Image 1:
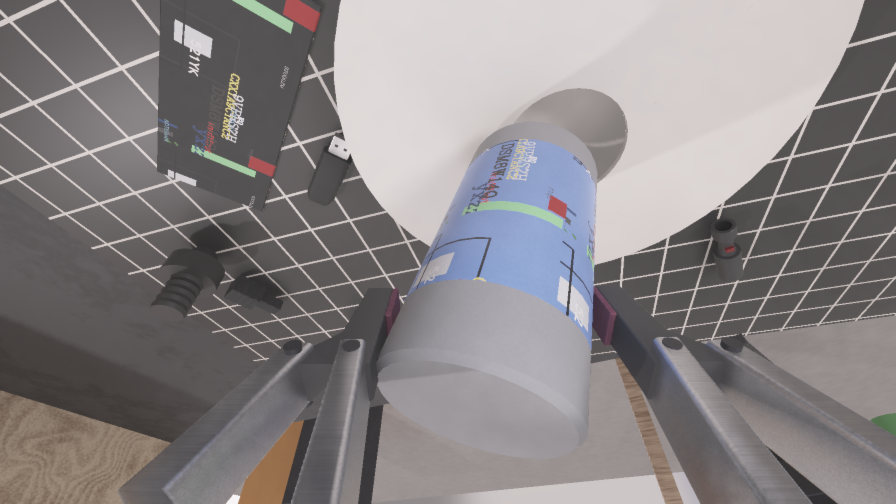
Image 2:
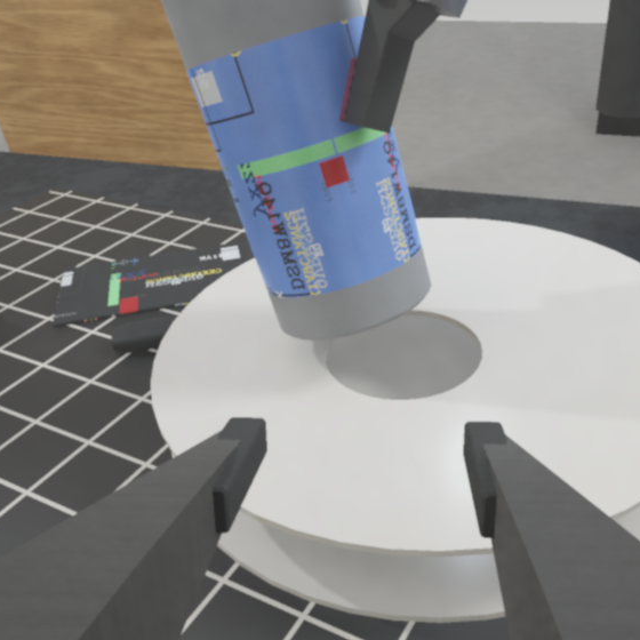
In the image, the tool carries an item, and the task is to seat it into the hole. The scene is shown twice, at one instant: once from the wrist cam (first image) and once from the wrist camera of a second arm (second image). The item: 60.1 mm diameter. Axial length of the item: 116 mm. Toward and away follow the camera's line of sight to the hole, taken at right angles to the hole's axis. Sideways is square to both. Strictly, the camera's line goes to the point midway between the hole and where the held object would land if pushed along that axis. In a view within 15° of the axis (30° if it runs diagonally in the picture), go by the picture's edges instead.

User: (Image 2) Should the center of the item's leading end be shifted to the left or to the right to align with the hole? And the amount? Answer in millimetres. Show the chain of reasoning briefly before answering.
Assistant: Leading end at [356, 307], hole at [403, 351]
Gap along the axis ≈ 15.6 mm
Pushed straight in, it lands at [359, 341]
Its miss has a component of 43.0 px to the left
Scale that way ≈ 2.54 px/mm
Offset = 43.0 / 2.54 = 16.9 mm
So: Right, 16.9 mm
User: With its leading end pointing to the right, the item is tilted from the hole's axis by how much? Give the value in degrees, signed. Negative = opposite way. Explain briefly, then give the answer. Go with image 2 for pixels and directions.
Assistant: Leading end at [356, 307]
50 mm back along its center line: [316, 177]
If it were straight, that would be at [345, 180]
The difference has a component of 30.2 px to the left
At about 2.89 px/mm, that's 30.2 / 2.89 = 10.4 mm
Its back end leans asin(10.4 / 50) = 12° that way, so its leading end points to the right
So: 12
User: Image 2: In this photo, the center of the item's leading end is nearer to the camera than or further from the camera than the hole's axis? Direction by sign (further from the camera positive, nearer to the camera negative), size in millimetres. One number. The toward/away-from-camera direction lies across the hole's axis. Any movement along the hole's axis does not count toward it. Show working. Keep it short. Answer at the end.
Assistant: Image 2: leading end at [356, 307], hole at [403, 351]
Image 1: leading end at [530, 178], hole at [563, 150]
Let g be the gap along the axis, d the offset away from image 2's camera, and s the offset to the right in image 2
s ≈ -17.0 mm
In image 2 it looks 17.4 mm out along the axis: 0.82 g + 0.57 d + 0.02 s = 17.4
In image 1 it looks 5.5 mm out along the axis: 0.56 g - 0.8 d - 0.22 s = 5.5
Solving: g = 15.6 mm, d = 8.7 mm
So: 8.7
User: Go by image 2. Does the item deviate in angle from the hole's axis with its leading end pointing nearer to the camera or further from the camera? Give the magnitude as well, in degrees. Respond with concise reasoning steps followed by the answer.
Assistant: If it were straight, the item would be seen about 59° from end-on
It's seen about 72° from end-on
Its back end leans 72 - 59 = 13° further from the camera, so its leading end points nearer to the camera
So: Nearer, 13°
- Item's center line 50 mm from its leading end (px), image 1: [513, 249]
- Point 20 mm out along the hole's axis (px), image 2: [401, 306]
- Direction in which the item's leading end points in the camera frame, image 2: [0.26, 0.85, 0.45]
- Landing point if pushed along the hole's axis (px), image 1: [526, 161]
